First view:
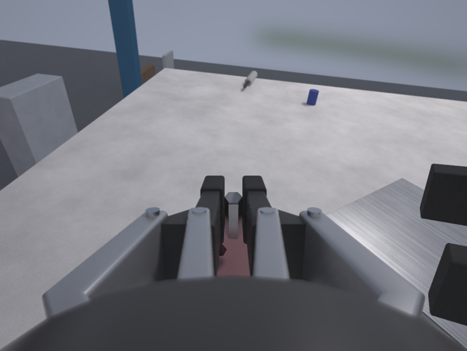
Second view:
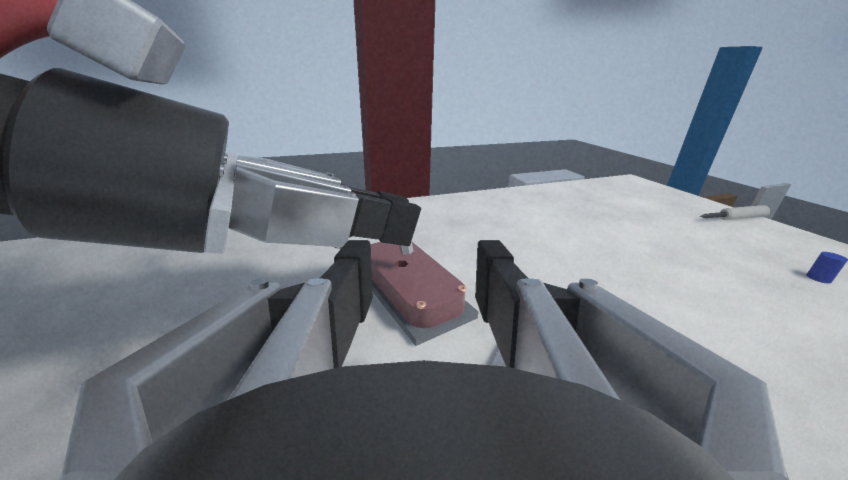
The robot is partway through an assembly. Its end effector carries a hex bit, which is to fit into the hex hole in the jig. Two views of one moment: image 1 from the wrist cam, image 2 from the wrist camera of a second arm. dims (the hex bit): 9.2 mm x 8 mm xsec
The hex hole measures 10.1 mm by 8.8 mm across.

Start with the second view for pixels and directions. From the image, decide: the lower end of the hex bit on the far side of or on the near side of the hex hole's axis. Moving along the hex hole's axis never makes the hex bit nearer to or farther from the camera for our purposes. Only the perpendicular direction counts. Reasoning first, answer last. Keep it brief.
The second view: lower end at [407, 252], hex hole at [401, 263]
The first view: lower end at [233, 233], hex hole at [218, 249]
Let g be the gap along the axis, d the offset away from the second view's camera, and s the offset to the right in the second view
s ≈ 3.9 mm
In the second view it looks 7.7 mm out along the axis: 0.85 g + 0.53 d = 7.7
In the first view it looks 7.8 mm across the axis (right is positive): -0.92 d + 0.39 s = 7.8
Solving: g = 13.3 mm, d = -6.8 mm
Answer: near side
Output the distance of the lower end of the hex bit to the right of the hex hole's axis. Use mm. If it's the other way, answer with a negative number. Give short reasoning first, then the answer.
Lower end at [407, 252], hex hole at [401, 263]
Gap along the axis ≈ 13.4 mm
Pushed straight in, it lands at [407, 268]
Its miss has a component of 5.3 px right
Scale that way ≈ 1.38 px/mm
Offset = 5.3 / 1.38 = 3.8 mm
Answer: 3.8
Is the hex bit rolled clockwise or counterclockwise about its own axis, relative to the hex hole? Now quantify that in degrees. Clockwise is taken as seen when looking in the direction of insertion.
clockwise, 5°
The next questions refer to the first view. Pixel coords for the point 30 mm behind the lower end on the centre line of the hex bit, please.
[233, 198]
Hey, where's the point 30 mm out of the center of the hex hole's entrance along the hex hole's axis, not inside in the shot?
[220, 211]
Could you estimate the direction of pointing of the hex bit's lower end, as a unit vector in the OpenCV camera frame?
[0.00, 0.72, 0.70]
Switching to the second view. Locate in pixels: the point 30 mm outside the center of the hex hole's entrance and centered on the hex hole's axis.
[401, 226]
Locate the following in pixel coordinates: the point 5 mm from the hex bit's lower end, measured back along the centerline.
[405, 246]
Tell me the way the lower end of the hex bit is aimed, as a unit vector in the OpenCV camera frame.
[0.15, 0.87, 0.46]
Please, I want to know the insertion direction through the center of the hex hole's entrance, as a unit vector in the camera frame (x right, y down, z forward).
[-0.02, 0.88, 0.47]
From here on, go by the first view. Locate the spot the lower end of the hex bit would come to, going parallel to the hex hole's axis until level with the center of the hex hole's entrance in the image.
[231, 249]
